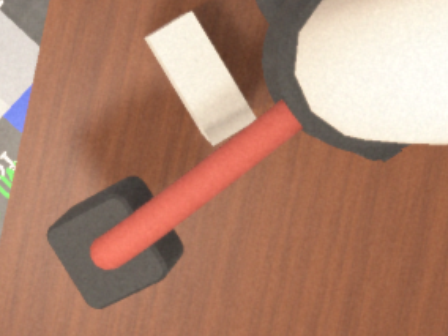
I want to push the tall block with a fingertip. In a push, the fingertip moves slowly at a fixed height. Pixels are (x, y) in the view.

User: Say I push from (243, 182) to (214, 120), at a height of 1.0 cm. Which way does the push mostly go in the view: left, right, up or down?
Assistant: up

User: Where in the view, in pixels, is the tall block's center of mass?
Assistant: (197, 76)

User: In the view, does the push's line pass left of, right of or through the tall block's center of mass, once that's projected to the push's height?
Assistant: Through it

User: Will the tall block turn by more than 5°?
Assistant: No
